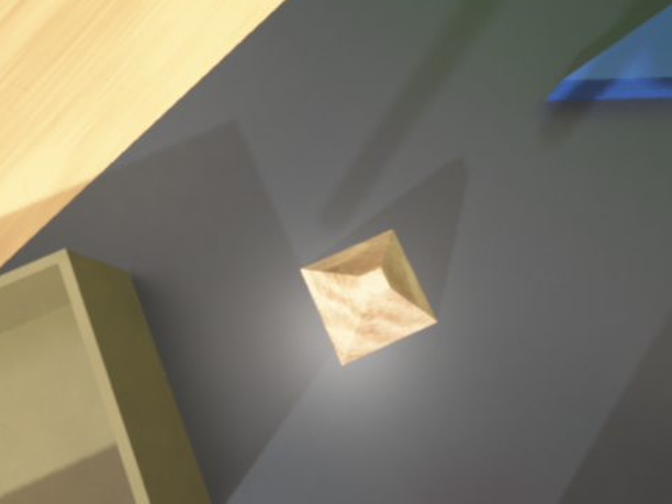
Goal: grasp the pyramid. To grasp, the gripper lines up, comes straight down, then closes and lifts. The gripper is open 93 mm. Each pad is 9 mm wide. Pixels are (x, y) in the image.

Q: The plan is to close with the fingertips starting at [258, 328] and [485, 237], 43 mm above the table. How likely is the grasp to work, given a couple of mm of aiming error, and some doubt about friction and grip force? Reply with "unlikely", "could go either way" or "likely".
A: could go either way
